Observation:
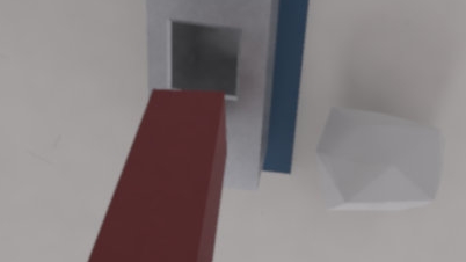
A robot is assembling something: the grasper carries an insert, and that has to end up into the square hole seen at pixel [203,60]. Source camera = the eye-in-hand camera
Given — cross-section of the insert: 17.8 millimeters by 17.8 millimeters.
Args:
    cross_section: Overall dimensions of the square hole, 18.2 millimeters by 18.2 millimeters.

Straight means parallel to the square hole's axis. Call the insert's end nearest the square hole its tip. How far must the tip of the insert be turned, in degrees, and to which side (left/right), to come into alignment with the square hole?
3 degrees, right

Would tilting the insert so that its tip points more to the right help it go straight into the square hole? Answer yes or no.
yes

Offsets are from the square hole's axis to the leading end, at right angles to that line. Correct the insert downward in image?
No

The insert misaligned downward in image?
Yes

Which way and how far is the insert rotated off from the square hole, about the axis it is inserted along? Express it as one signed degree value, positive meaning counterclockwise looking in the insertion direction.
+4°

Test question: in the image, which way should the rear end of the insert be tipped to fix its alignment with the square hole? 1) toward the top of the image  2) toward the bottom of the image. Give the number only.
1

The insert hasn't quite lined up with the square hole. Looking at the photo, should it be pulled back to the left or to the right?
It should be pulled back to the right.
